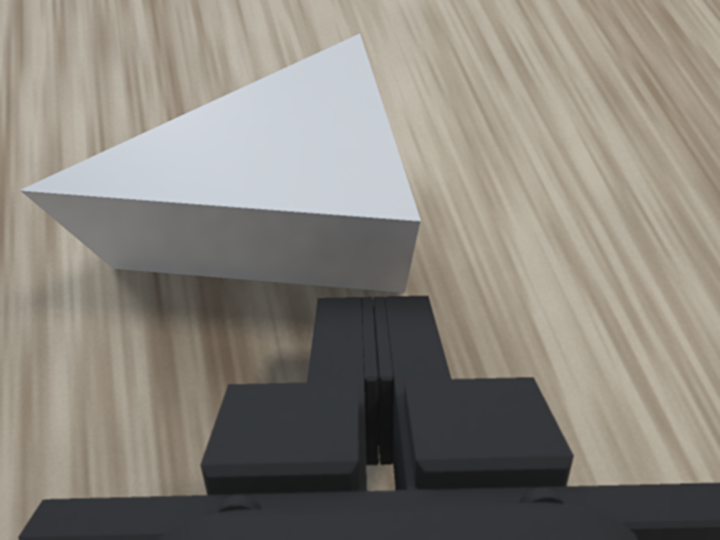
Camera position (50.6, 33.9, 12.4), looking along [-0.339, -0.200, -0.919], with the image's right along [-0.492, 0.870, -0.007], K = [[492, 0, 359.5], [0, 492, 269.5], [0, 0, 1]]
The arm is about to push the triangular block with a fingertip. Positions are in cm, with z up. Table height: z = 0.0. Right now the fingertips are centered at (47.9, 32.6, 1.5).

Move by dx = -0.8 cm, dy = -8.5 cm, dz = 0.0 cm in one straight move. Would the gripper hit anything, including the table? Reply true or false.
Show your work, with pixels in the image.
Path of the gripper's tip: (373, 335) to (109, 159)
Height above the table: 1.5 cm to 1.5 cm
After 1.9 cm, a finger hits the triangular block at (353, 251).
Answer: true

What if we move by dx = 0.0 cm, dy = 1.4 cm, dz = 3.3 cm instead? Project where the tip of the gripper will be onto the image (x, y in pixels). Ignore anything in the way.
(452, 320)
